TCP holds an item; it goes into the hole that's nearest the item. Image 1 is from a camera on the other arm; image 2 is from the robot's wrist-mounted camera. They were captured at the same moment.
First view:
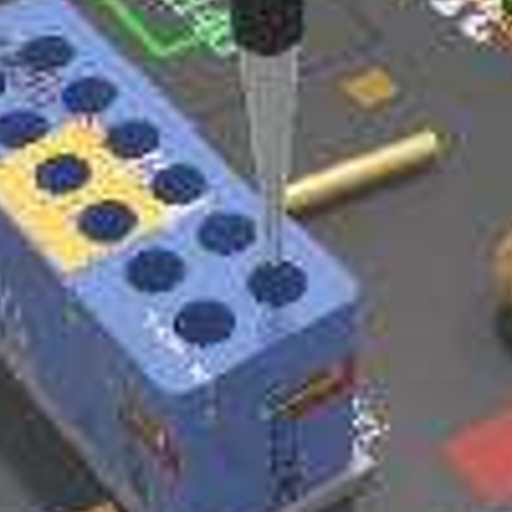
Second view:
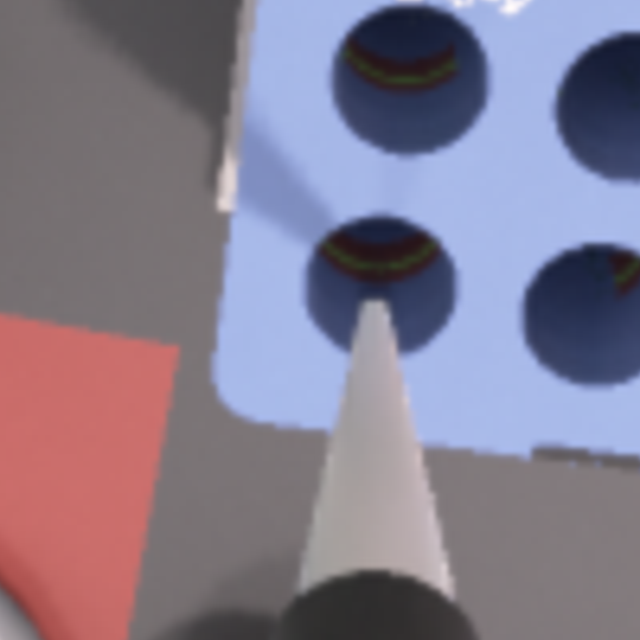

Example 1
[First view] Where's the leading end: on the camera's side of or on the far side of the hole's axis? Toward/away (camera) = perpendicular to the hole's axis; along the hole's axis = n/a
Camera's side
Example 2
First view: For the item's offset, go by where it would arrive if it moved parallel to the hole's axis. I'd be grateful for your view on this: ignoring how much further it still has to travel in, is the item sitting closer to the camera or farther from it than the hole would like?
closer
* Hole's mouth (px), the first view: [277, 283]
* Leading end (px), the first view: [275, 261]
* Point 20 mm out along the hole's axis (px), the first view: [274, 199]
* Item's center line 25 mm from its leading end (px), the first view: [271, 151]
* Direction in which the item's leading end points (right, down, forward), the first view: [0.01, 0.51, 0.86]
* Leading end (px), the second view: [374, 311]
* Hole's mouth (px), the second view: [380, 288]
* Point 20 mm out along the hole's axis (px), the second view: [380, 401]
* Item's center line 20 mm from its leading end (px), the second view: [374, 433]
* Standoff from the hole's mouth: 6.1 mm
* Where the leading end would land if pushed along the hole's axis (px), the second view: [374, 279]
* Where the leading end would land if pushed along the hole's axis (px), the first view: [276, 286]
